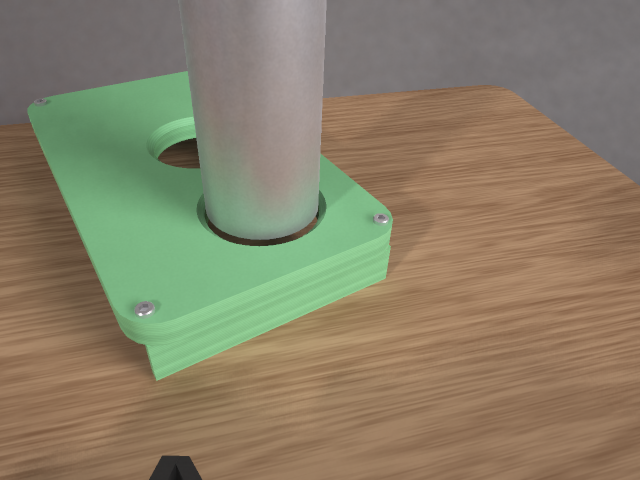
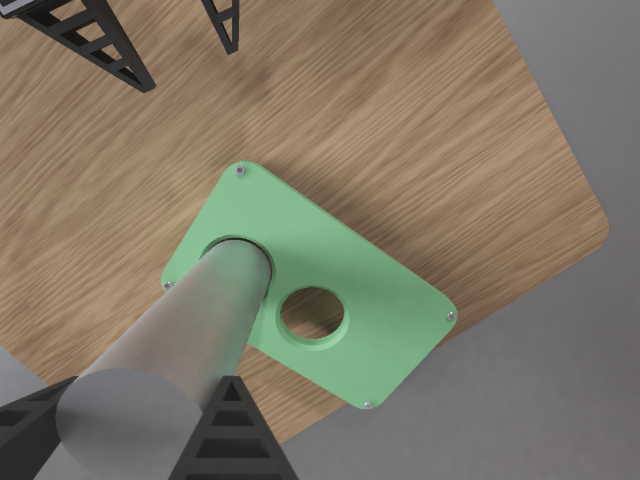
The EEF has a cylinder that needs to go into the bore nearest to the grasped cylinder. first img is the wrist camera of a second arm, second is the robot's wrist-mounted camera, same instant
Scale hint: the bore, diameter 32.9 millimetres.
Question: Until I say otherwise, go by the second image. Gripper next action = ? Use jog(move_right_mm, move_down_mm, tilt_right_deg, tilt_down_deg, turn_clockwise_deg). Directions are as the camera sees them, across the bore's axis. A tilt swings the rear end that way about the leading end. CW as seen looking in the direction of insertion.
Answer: jog(0.1, 0.0, 0, 0, 0)

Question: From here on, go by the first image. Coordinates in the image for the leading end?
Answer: (262, 204)

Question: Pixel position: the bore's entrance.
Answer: (262, 204)

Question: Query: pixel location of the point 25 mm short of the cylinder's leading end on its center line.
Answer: (259, 124)

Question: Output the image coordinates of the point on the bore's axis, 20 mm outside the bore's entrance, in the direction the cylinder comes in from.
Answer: (259, 142)

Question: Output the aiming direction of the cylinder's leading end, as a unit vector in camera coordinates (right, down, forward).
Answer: [-0.04, 0.77, 0.63]

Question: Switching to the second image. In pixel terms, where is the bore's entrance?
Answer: (237, 271)

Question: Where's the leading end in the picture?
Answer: (236, 272)

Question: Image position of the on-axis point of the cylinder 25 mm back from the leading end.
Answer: (221, 295)

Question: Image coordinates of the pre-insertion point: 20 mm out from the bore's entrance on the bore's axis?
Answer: (225, 290)

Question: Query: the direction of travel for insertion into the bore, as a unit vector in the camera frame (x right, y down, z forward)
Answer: [0.00, -0.29, 0.96]

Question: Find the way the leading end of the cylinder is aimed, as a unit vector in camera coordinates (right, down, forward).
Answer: [0.00, -0.29, 0.96]

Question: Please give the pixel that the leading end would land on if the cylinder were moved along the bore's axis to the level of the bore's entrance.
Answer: (236, 271)

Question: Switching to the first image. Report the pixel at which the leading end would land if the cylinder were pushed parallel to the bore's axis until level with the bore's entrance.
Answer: (262, 204)

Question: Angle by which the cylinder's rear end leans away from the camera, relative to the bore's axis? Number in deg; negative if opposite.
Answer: 0
